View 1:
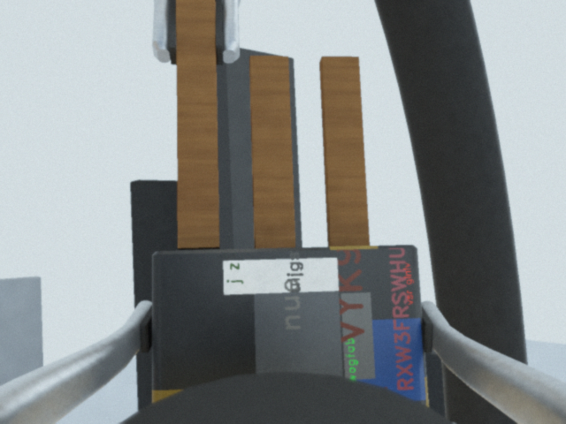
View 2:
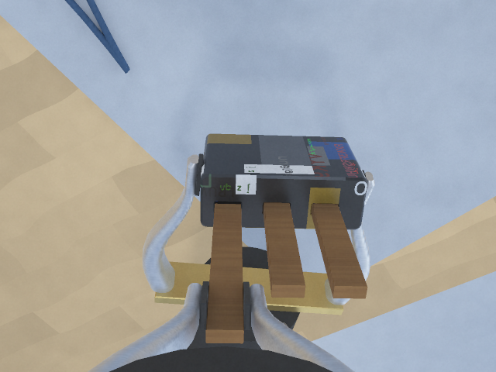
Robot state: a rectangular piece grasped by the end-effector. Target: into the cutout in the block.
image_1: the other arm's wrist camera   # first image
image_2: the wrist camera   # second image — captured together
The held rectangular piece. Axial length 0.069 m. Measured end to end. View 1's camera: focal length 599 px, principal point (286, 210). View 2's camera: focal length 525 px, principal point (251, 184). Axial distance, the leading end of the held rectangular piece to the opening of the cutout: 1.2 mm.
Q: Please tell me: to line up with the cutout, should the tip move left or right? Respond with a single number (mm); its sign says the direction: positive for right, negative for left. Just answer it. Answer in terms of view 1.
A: 0.0
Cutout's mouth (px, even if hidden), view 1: (199, 253)
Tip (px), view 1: (199, 248)
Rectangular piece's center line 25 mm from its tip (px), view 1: (197, 150)
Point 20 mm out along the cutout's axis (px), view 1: (198, 174)
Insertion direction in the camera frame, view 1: [0.04, 0.99, -0.16]
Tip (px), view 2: (227, 209)
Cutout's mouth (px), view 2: (227, 207)
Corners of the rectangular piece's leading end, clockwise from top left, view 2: (214, 203), (241, 204), (240, 214), (214, 214)
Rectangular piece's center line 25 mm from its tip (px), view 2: (226, 245)
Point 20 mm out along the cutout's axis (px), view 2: (227, 235)
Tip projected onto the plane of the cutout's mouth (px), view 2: (227, 207)
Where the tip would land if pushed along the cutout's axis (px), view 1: (199, 253)
